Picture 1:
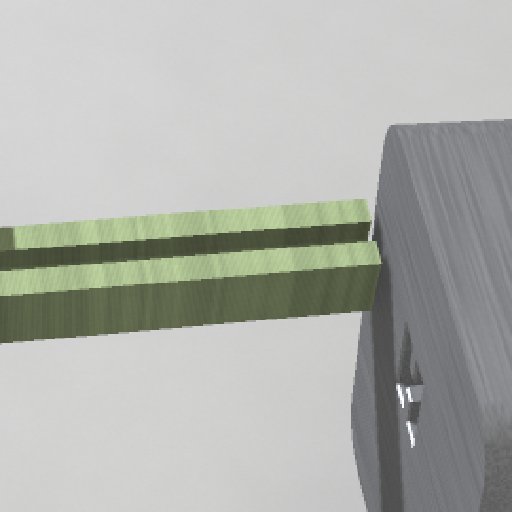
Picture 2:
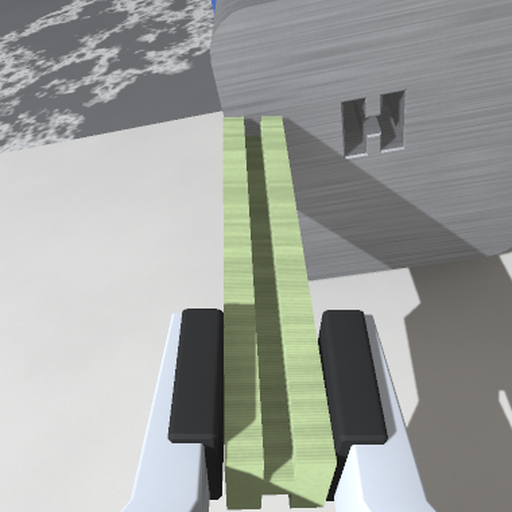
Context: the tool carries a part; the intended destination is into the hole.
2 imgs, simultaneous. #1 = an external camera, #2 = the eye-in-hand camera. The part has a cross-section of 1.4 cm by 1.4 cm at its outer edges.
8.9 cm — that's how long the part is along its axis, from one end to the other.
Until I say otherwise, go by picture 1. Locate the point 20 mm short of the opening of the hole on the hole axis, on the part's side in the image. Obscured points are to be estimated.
(292, 392)

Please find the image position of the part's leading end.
(368, 255)

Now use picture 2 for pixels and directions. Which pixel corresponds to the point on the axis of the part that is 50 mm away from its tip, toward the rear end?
(262, 285)

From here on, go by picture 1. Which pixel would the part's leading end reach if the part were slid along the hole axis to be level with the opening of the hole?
(378, 254)

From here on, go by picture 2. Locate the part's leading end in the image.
(252, 144)

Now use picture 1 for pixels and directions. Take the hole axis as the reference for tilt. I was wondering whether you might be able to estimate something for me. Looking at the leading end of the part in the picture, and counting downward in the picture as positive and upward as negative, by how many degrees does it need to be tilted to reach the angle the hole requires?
+2°

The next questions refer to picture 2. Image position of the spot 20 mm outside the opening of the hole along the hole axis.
(388, 172)

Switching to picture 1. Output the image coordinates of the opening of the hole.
(409, 384)

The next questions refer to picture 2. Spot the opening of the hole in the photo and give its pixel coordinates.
(374, 126)

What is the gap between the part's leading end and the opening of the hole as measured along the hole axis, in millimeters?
1.7 mm

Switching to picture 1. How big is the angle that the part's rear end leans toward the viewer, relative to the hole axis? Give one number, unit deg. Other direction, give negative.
1

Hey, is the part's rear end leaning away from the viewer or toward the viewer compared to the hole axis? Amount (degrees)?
toward, 1°

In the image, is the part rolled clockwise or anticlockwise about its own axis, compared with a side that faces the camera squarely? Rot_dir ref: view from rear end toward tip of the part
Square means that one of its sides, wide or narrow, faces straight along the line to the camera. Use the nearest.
anticlockwise

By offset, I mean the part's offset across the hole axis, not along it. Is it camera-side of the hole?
No.

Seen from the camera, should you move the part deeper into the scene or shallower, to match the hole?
Shallower

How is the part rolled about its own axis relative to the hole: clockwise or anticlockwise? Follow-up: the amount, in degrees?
clockwise, 11°

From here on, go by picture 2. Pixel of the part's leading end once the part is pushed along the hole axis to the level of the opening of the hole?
(252, 140)

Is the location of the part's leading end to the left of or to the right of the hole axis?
left

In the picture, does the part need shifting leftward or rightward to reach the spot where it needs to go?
It needs shifting rightward.
